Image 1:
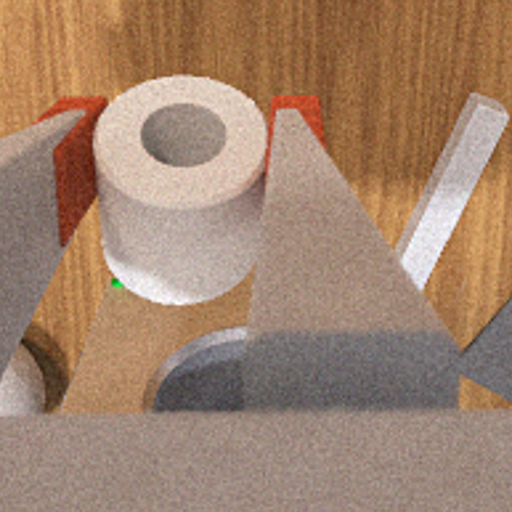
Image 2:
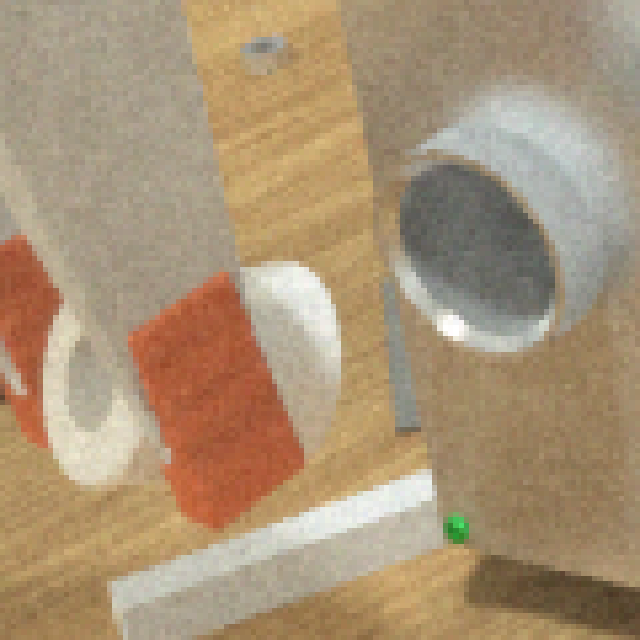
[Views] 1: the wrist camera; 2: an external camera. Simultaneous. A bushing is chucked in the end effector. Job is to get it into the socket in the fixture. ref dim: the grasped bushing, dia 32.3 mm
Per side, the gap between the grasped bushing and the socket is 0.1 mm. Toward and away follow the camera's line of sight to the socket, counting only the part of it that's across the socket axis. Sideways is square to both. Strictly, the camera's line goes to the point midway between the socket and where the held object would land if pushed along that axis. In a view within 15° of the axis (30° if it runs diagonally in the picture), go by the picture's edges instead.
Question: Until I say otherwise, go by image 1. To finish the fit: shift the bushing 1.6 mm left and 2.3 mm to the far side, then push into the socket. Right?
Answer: Not yet. Tilt the bushing's back end 11 degrees left and 28 degrees to the far side, pivoting on its leading end. Then make that move, and slide it straight in.
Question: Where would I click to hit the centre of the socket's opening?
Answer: (220, 379)
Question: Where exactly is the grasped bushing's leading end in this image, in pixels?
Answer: (182, 235)
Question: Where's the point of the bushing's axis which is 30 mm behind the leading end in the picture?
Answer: (183, 140)
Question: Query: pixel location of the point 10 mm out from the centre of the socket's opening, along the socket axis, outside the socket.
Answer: (209, 344)
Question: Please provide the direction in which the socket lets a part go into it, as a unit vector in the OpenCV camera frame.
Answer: [0.22, 0.91, 0.36]
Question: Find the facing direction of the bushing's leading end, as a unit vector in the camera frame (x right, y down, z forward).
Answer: [-0.11, 0.70, 0.70]
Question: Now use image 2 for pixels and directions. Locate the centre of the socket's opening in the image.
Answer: (467, 256)
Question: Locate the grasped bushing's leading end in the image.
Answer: (286, 367)
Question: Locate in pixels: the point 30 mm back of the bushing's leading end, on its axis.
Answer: (101, 379)
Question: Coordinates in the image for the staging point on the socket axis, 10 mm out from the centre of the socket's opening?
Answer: (426, 286)
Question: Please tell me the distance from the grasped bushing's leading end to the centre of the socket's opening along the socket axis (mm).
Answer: 38.9 mm
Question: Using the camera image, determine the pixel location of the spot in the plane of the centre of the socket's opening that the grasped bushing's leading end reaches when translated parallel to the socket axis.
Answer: (456, 245)
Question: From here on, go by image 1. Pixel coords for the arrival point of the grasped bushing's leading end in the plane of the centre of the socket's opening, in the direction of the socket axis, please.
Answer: (229, 383)
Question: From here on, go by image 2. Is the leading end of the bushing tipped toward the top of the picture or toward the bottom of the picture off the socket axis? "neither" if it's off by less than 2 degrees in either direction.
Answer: down
